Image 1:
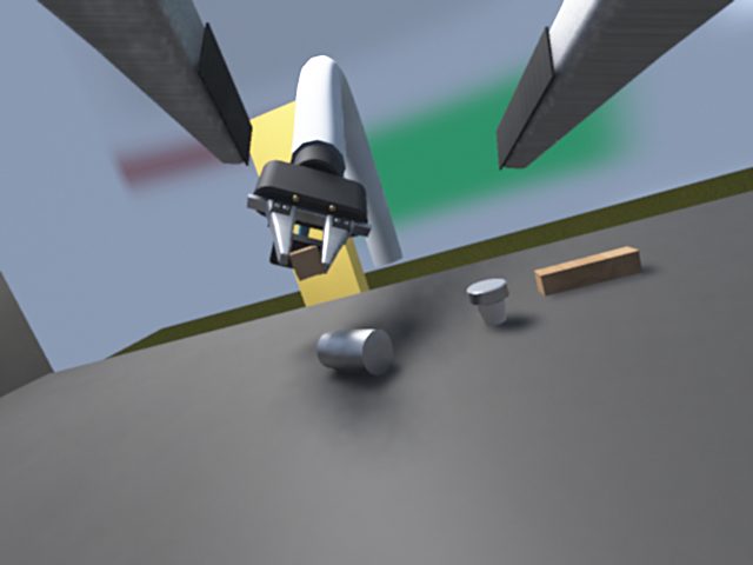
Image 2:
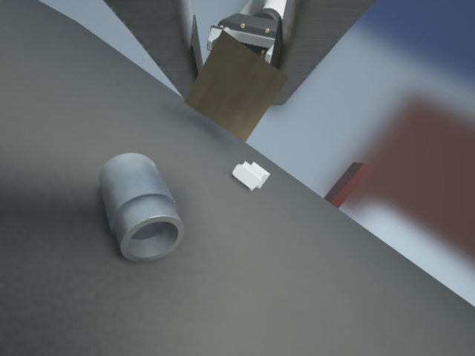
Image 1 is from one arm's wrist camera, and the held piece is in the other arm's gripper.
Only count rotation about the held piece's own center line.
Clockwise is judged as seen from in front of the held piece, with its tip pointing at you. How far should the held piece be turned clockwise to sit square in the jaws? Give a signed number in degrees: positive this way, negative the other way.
+32
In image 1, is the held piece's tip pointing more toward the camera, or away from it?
toward
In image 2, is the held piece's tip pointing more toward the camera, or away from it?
away
